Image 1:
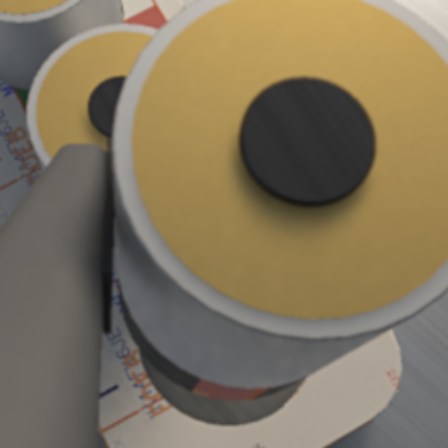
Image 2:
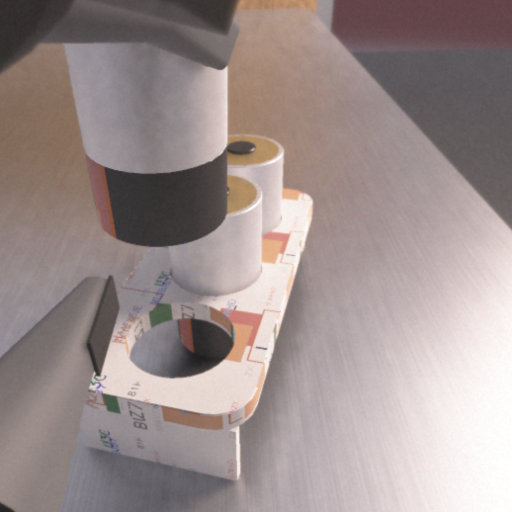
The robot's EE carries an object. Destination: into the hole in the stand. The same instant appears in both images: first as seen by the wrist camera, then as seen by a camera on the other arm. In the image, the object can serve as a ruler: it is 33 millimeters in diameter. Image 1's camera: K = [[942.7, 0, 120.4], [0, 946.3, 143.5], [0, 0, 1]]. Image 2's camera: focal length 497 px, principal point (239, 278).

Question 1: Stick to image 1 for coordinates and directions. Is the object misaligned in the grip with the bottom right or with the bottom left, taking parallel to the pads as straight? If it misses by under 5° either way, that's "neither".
neither

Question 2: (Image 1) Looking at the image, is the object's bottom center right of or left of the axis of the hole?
Left

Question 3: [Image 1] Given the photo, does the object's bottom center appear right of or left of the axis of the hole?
Left

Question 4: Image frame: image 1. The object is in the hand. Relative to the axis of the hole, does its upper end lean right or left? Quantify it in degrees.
3.0° right

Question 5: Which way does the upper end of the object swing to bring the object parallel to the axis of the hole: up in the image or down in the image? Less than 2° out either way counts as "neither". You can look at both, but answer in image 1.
neither
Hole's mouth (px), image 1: (225, 332)
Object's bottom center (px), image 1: (230, 284)
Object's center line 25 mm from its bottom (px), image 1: (252, 243)
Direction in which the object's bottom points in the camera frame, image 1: [0.01, 0.33, 0.94]
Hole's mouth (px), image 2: (180, 337)
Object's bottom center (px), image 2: (163, 210)
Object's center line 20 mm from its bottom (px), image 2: (156, 136)
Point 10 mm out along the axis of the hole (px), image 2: (177, 312)
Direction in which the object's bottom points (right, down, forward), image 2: [-0.01, 0.77, 0.63]
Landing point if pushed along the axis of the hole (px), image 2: (178, 334)
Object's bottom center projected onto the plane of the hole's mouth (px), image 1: (218, 332)

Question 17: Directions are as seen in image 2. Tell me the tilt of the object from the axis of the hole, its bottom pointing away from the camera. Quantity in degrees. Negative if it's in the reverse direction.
2.9

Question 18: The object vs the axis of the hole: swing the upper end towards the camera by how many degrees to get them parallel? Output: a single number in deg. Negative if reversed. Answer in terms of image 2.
-2.9

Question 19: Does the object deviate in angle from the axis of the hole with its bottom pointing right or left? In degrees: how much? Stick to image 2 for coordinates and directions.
1.2° left
